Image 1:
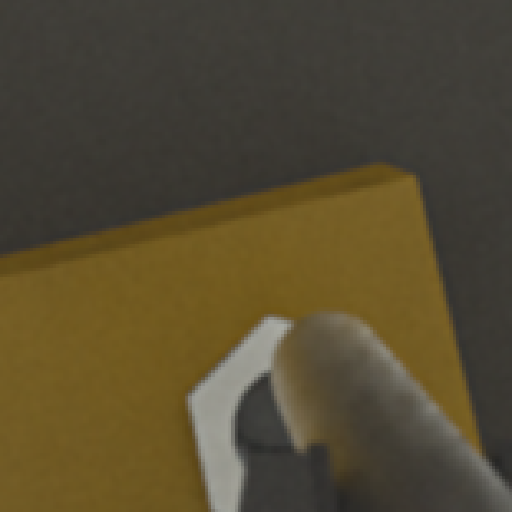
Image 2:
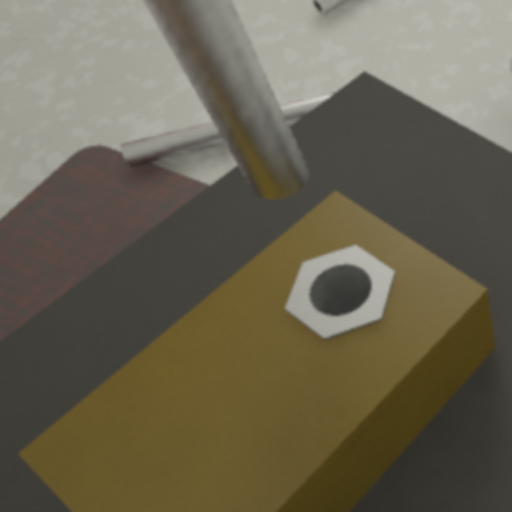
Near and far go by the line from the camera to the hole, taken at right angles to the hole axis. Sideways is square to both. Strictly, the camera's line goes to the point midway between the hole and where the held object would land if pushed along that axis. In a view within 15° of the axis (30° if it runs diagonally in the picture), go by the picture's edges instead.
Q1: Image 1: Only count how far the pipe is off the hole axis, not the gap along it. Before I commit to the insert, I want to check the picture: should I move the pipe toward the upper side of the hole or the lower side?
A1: Move it toward the lower side in the picture.
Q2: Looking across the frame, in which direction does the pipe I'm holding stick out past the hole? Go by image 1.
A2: To the right.
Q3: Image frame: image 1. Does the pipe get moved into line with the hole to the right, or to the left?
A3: left
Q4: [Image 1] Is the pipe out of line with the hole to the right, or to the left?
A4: right
